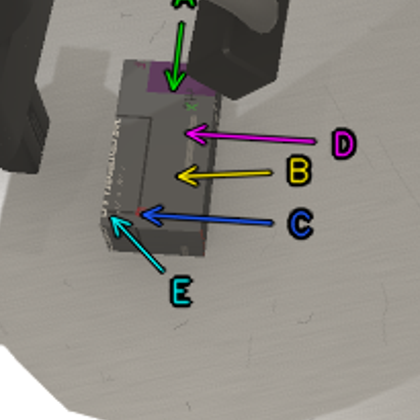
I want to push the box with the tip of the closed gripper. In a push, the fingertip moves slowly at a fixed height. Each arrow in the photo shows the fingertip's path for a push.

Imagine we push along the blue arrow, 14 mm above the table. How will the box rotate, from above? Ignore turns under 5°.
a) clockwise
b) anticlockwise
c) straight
a
